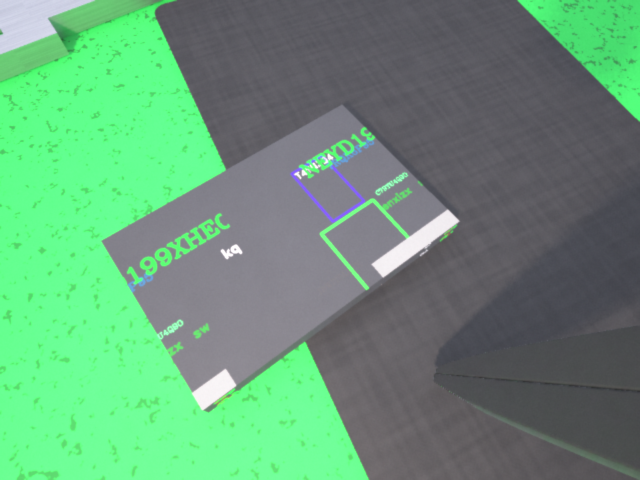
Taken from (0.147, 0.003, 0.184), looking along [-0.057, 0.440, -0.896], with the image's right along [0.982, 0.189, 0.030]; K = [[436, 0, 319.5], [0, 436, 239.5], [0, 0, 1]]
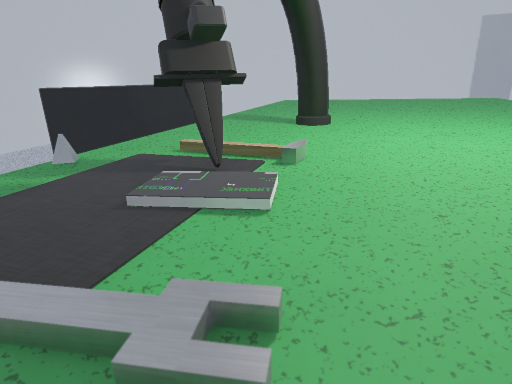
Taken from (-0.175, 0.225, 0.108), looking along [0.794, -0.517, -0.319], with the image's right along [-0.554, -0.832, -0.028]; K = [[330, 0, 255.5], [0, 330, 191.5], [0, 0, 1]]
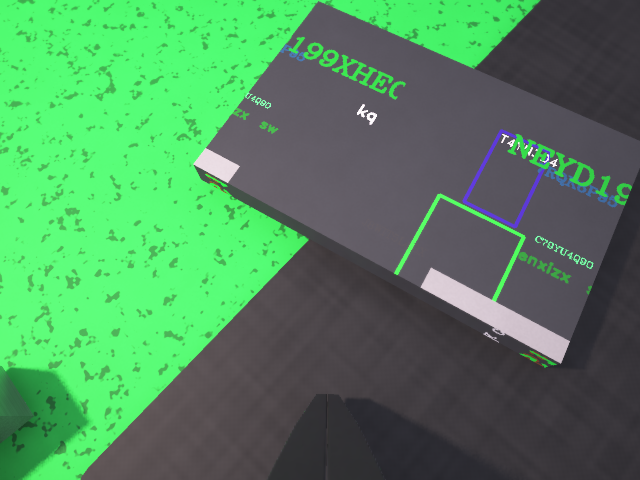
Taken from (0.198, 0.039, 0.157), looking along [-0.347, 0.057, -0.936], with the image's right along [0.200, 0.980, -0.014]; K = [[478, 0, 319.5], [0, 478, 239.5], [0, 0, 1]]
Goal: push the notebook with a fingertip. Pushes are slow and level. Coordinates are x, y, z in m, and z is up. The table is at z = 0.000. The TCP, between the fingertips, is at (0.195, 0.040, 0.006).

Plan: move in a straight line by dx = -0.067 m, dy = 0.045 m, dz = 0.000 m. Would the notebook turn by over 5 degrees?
No.

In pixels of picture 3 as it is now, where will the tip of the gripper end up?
(413, 184)

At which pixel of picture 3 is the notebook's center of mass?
(418, 162)
